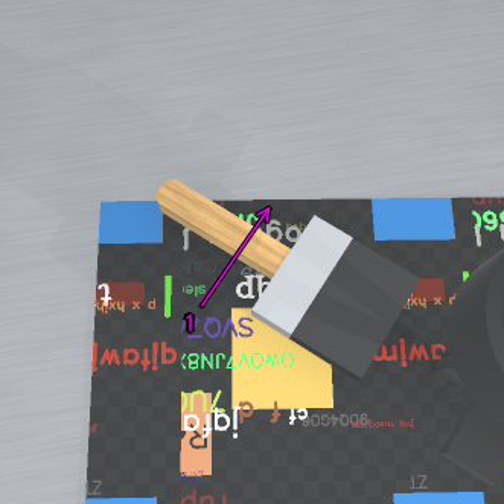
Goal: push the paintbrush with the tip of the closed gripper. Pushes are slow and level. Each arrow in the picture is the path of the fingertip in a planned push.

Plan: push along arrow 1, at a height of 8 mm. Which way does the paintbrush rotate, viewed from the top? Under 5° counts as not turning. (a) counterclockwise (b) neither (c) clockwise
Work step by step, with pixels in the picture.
The push goes from (201, 306) to (268, 208).
In the picture, it goes mostly up.
The center of mass is at (299, 275).
The push's line passes left of the center of mass.
Pushing up, left of the center of mass, turns it clockwise.
Answer: c
